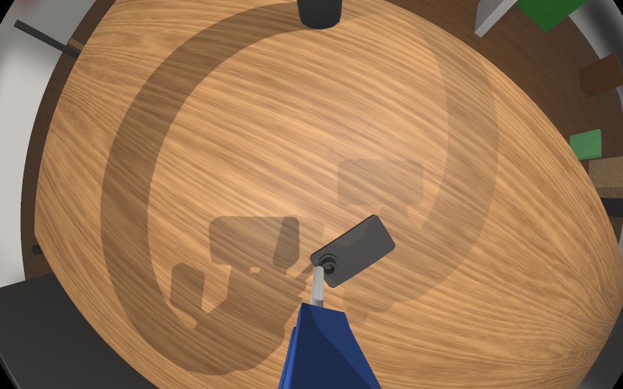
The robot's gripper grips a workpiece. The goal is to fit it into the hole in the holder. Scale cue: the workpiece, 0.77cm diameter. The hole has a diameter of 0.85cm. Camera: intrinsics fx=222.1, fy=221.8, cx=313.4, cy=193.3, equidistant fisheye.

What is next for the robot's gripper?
Swing the workpiece's back end 2.7 degrees to the near side, pivoting on its tip. Move the workpiece 7.9 mm right and 0.6 mm to the near side. Then push it straight in.
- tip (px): (318, 270)
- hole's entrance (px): (329, 269)
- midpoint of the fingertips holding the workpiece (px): (317, 325)
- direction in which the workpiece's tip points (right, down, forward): [0.04, -0.05, 1.00]
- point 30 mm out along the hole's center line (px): (330, 284)
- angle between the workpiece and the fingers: 2.7 degrees
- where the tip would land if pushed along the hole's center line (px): (318, 270)
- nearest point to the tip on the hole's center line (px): (329, 269)
